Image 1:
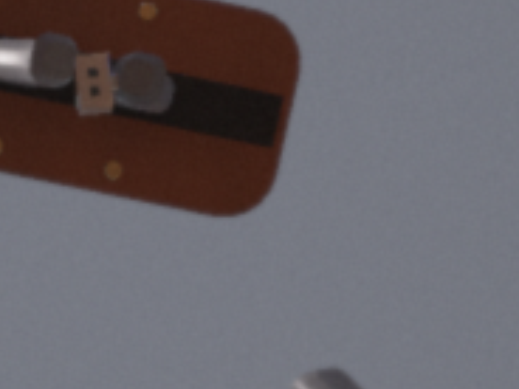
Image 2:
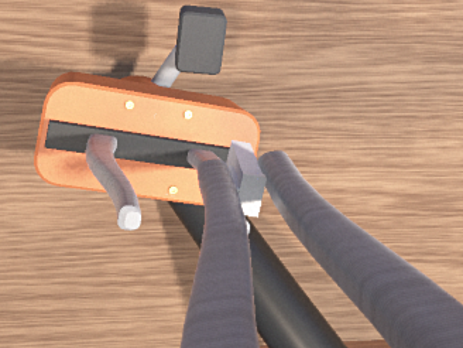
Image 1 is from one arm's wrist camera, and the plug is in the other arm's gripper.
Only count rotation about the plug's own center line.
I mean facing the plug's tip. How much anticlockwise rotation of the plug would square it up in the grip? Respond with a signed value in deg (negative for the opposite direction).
-18
